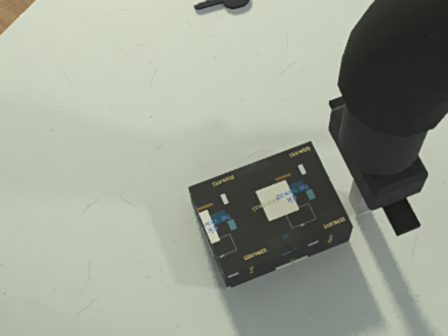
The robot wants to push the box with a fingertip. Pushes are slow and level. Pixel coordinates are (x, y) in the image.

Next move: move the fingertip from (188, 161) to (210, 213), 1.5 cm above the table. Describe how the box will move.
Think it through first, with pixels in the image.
In the image, it goes mostly down.
The center of mass is at (269, 214).
The push's line passes left of the center of mass.
Pushing down, left of the center of mass, turns it counterclockwise.
Answer: It slides, and turns counterclockwise by about 20° (seen from above).
